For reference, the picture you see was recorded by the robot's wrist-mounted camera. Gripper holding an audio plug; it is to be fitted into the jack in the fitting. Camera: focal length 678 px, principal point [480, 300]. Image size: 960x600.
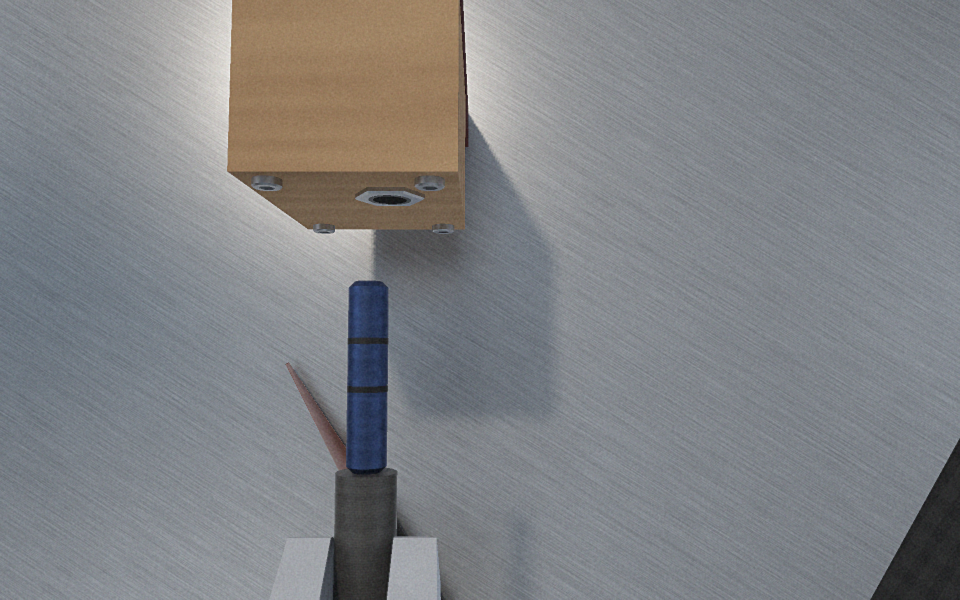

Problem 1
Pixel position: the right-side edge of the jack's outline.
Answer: [406, 200]
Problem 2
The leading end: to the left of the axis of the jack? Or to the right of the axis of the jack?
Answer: Left
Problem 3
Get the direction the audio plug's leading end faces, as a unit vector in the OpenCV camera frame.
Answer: [0.00, -1.00, 0.08]
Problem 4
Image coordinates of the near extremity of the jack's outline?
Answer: [390, 196]
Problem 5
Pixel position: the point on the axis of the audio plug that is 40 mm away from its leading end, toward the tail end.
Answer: [365, 537]
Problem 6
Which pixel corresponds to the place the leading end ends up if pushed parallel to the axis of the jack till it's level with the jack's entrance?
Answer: [370, 158]
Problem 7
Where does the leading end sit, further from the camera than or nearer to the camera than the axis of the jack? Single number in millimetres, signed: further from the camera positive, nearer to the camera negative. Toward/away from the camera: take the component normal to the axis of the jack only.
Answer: -29.7
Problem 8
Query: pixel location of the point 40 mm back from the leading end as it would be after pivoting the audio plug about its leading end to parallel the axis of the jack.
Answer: [365, 537]
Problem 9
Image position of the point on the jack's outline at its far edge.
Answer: [389, 203]
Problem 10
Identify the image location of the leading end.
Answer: [368, 281]
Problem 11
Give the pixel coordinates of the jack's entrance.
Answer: [389, 200]
